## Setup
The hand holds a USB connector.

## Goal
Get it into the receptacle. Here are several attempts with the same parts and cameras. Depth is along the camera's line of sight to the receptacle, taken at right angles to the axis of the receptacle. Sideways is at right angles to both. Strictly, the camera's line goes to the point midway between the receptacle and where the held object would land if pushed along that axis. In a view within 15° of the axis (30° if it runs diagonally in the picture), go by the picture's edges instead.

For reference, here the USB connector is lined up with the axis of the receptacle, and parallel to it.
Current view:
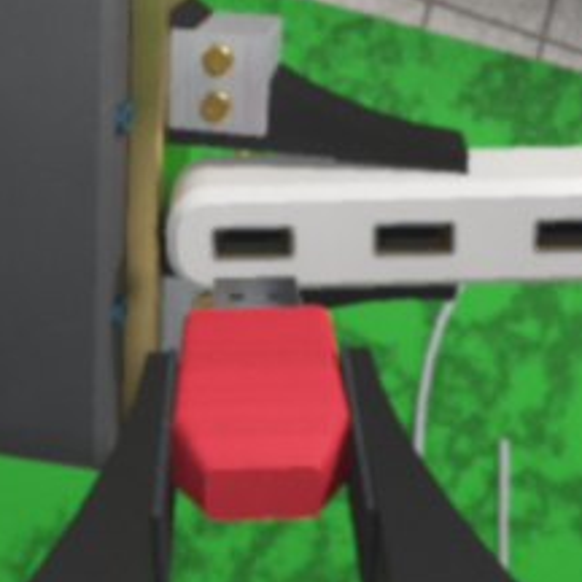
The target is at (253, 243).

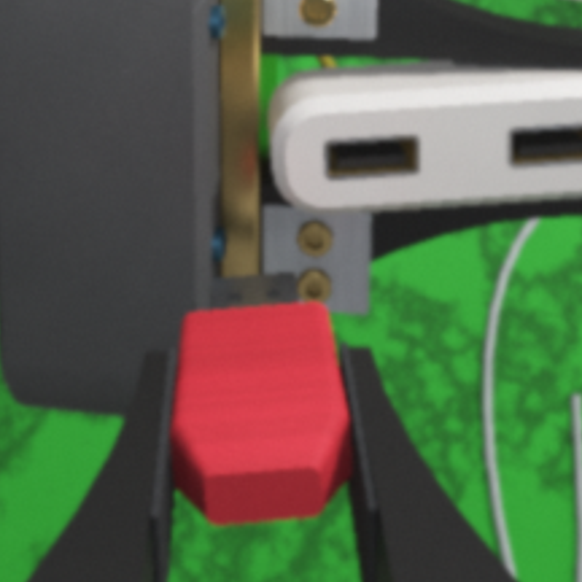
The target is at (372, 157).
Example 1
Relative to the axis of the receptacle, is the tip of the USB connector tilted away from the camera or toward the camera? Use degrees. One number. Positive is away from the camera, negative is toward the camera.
0
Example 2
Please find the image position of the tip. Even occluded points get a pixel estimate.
(254, 288)

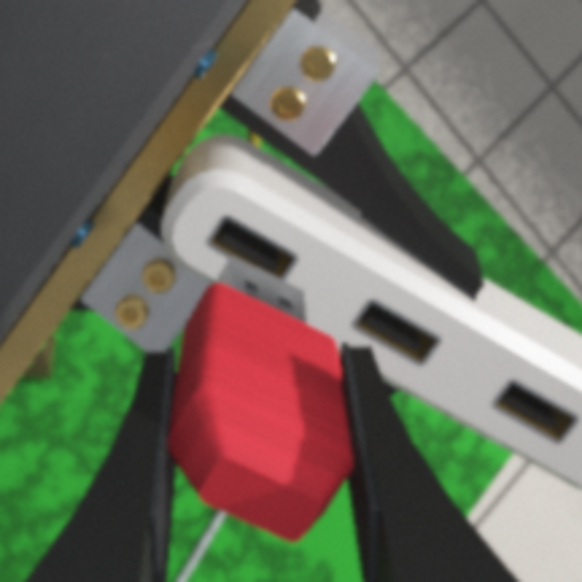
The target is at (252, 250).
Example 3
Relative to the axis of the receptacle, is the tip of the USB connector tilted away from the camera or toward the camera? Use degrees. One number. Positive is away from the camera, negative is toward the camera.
0
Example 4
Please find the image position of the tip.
(260, 284)

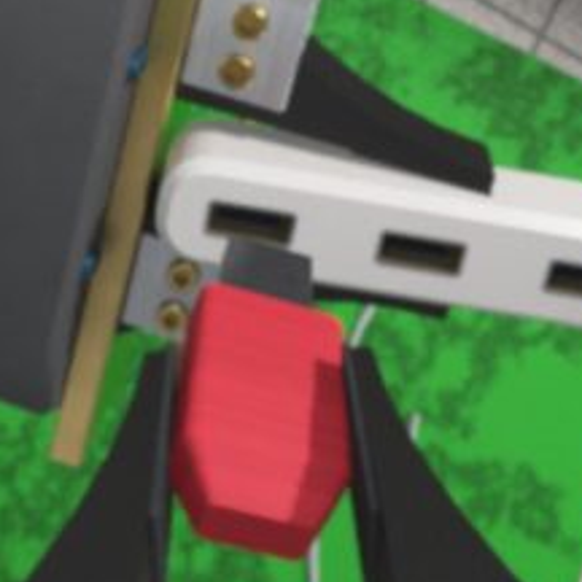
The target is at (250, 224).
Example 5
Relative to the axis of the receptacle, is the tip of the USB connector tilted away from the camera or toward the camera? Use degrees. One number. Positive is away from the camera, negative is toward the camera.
-11
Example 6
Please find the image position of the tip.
(266, 255)

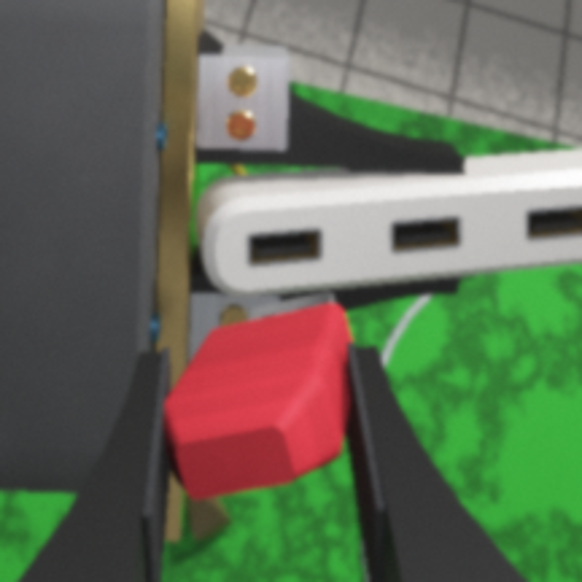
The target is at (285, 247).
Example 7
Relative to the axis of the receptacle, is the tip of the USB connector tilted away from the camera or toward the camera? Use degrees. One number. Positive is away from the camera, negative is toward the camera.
13
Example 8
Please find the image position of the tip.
(296, 314)

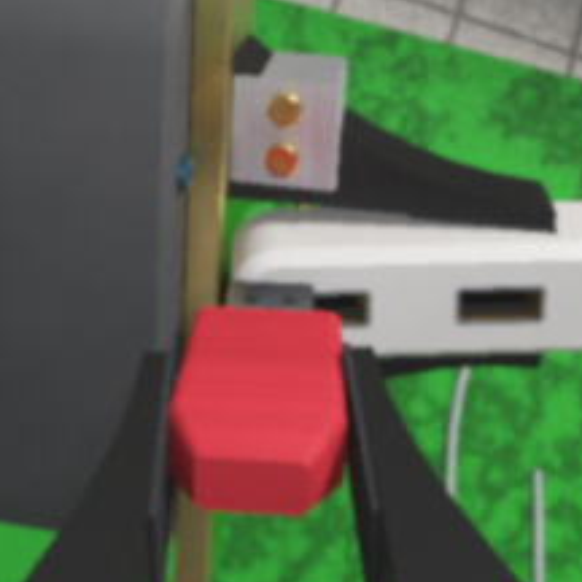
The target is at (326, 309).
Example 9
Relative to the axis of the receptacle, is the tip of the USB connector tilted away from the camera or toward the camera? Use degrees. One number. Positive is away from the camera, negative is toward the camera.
3
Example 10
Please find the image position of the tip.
(272, 296)

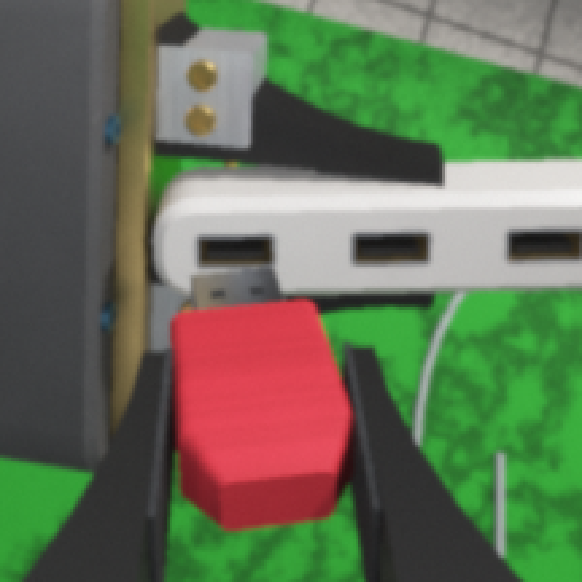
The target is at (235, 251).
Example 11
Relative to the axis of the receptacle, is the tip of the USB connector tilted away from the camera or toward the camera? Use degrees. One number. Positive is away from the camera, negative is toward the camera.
-4
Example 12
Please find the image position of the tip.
(232, 284)

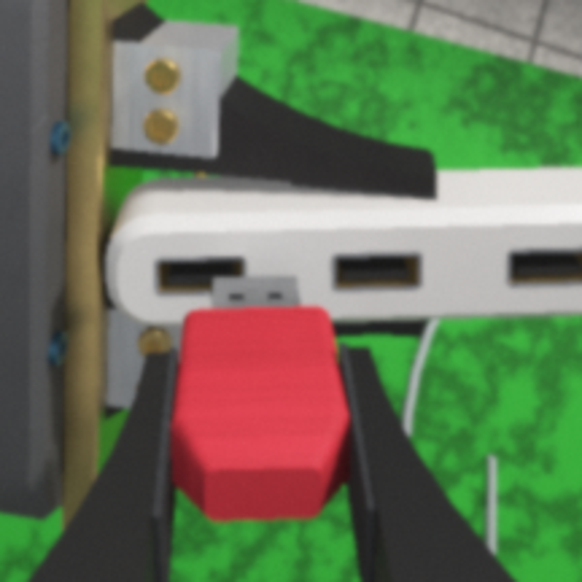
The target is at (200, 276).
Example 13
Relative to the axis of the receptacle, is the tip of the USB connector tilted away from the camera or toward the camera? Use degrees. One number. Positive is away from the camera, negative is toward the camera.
0
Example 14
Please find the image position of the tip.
(255, 290)
